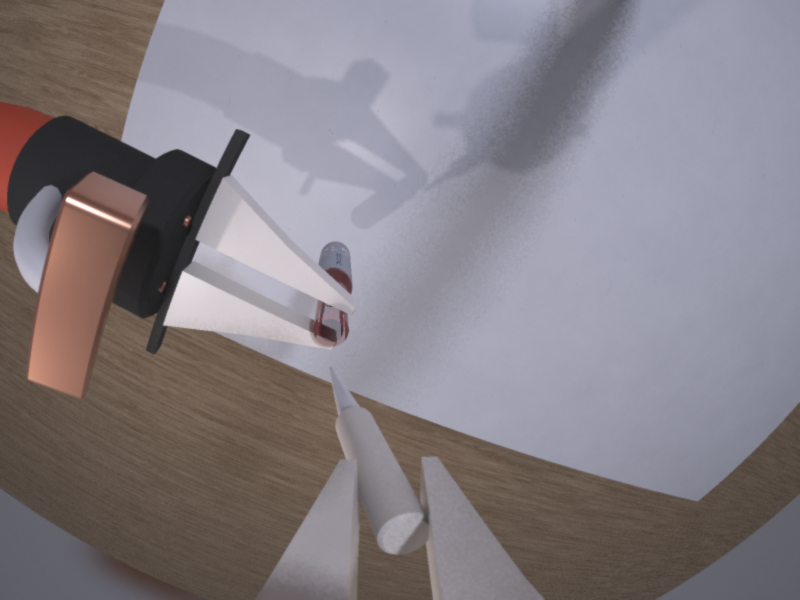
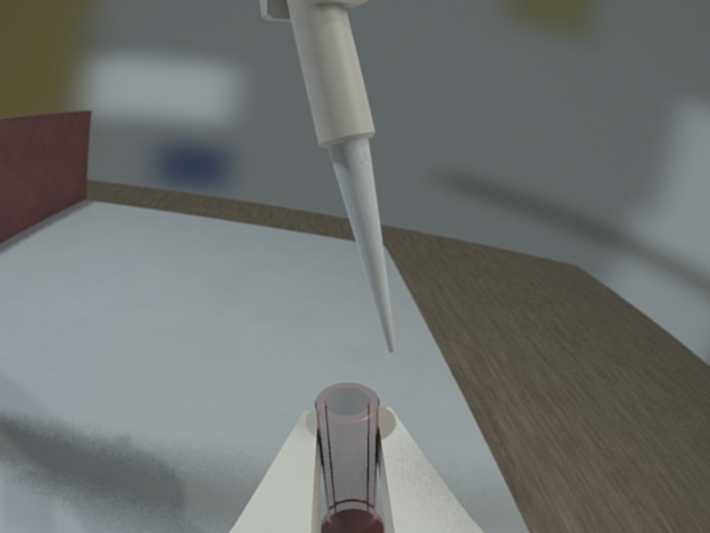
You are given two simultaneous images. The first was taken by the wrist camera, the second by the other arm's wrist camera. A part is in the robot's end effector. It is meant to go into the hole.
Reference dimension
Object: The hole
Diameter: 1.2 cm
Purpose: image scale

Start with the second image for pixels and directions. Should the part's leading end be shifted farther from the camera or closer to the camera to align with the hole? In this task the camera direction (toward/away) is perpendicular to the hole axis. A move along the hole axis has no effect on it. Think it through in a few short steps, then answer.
The second image: leading end at (392, 350), hole at (347, 400)
The first image: leading end at (331, 368), hole at (330, 330)
Let g be the gap along the axis, d the offset away from the second image's camera, and s the offset to the right in the second image
s ≈ 11.9 mm
In the second image it looks 12.8 mm out along the axis: 0.77 g + 0.64 d - 0.05 s = 12.8
In the first image it looks 0.8 mm across the axis (right is positive): 0.88 d - 0.48 s = 0.8
Solving: g = 11.2 mm, d = 7.4 mm
Final answer: Closer

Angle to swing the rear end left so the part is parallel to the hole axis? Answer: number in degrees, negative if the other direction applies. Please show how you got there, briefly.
Leading end at (392, 350)
50 mm back along its center line: (351, 159)
If it were straight, that would be at (395, 155)
The difference has a component of 43.5 px left
At about 4.38 px/mm, that's 43.5 / 4.38 = 9.9 mm
Its rear end leans asin(9.9 / 50) = 11° that way, so its leading end points right
Final answer: -11

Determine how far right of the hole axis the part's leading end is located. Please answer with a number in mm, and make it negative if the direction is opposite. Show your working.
Leading end at (392, 350), hole at (347, 400)
Gap along the axis ≈ 11.2 mm
Pushed straight in, it lands at (390, 384)
Its miss has a component of 43.8 px right
Scale that way ≈ 3.68 px/mm
Offset = 43.8 / 3.68 = 11.9 mm
Final answer: 11.9

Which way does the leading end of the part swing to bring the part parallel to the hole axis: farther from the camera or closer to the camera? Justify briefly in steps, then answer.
If it were straight, the part would be seen about 58° from end-on
It's seen about 61° from end-on
Its rear end leans 61 - 58 = 3° farther from the camera, so its leading end points closer to the camera
Final answer: Farther
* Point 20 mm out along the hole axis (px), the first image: (329, 349)
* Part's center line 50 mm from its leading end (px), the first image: (351, 417)
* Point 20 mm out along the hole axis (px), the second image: (344, 336)
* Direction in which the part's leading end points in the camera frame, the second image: [0.21, 0.94, 0.25]
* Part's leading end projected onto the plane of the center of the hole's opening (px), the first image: (331, 357)
